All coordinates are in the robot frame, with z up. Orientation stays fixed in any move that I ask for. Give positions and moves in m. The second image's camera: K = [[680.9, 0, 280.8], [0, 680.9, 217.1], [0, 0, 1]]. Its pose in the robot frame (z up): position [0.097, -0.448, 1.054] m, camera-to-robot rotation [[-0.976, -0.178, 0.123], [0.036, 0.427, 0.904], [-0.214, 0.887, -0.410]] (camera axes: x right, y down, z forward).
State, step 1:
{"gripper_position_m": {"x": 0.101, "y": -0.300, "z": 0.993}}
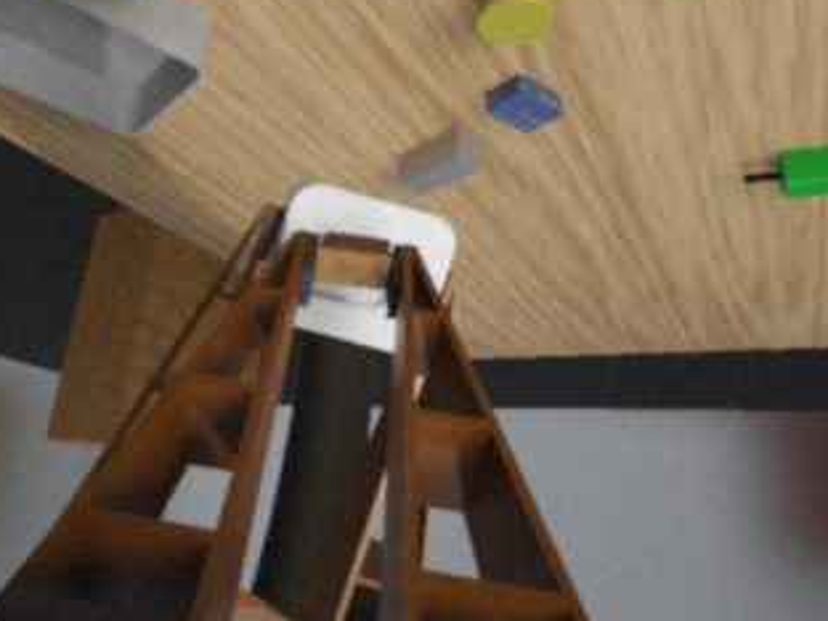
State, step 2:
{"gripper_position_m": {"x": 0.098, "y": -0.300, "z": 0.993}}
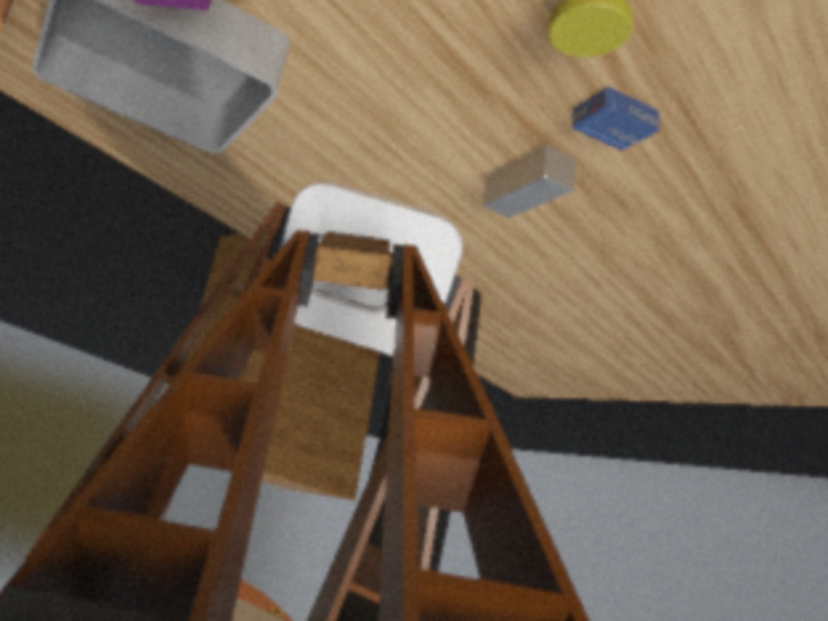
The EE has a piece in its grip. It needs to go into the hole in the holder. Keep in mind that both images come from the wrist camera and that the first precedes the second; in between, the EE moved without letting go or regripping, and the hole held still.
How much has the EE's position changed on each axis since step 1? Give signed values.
{"x": -0.003, "y": 0.000, "z": 0.000}
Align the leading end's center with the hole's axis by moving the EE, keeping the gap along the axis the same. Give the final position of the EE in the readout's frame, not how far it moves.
{"x": 0.099, "y": -0.296, "z": 0.999}
